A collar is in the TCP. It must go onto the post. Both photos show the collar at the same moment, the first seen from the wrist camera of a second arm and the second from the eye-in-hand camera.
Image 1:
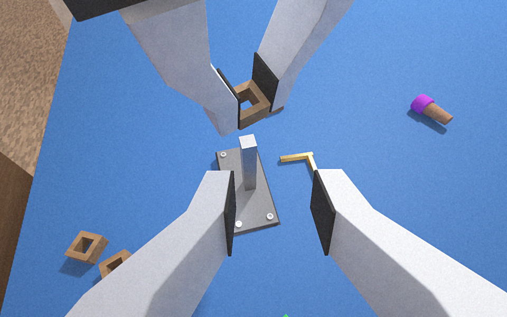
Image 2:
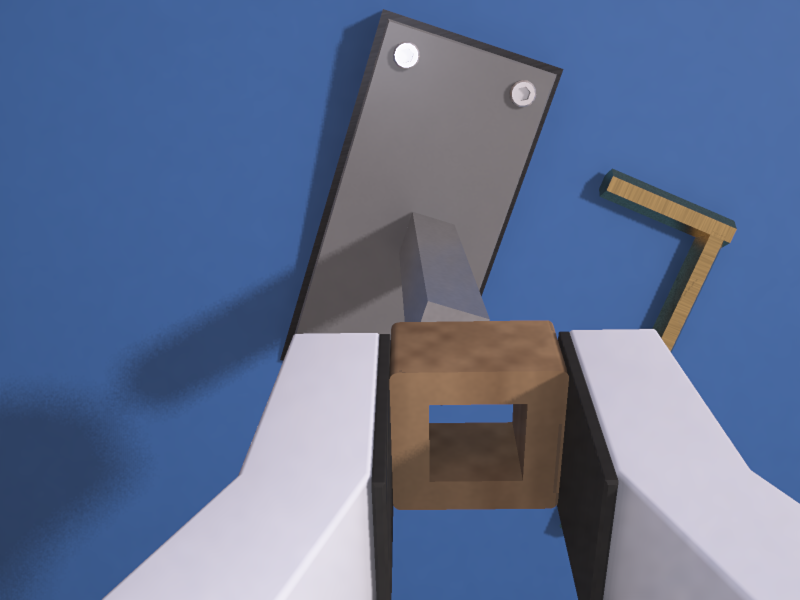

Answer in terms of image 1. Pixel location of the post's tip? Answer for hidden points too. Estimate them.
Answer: (247, 141)
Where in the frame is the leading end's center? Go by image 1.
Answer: (245, 110)
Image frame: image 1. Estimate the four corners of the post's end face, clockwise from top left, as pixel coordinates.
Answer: (238, 136), (253, 133), (257, 145), (242, 148)
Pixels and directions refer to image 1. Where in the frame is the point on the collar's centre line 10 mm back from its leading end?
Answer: (246, 99)
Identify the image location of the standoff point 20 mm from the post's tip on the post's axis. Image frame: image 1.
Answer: (247, 119)
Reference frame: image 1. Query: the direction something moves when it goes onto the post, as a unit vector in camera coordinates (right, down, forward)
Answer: [0.00, 0.52, 0.85]
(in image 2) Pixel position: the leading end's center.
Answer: (470, 387)
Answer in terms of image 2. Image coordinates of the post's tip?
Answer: (448, 339)
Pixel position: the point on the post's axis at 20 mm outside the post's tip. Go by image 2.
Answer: (461, 397)
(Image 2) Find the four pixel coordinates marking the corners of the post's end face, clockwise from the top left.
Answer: (427, 301), (489, 319), (468, 377), (407, 359)
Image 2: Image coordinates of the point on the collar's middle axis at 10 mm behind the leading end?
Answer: (476, 441)
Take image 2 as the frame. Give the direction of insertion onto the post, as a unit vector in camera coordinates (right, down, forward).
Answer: [-0.02, -0.31, 0.95]
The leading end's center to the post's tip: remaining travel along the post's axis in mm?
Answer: 23.5 mm
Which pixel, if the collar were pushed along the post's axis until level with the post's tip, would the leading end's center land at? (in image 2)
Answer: (453, 320)
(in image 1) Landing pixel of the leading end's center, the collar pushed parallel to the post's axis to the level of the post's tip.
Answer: (246, 137)
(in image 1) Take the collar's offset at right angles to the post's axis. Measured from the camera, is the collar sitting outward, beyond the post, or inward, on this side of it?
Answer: Outward
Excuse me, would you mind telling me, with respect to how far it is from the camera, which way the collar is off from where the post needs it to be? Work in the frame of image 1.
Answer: Too far from the camera
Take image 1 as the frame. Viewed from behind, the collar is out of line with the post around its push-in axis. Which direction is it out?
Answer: Counterclockwise
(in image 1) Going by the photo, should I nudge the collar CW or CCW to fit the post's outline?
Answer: Nudge it 18.7° CW.
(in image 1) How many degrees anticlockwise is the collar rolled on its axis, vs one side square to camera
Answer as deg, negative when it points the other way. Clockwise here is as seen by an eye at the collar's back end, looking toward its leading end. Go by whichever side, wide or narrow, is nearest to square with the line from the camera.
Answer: 35.3
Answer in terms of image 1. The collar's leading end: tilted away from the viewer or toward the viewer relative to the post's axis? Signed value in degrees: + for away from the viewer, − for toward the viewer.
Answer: 10.1
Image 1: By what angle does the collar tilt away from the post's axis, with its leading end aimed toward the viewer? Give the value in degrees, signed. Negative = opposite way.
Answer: -10.1
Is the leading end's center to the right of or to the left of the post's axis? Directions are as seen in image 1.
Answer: left
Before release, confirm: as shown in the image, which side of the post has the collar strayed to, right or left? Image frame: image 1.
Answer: Left
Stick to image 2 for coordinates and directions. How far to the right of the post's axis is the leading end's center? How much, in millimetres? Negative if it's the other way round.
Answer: 1.4
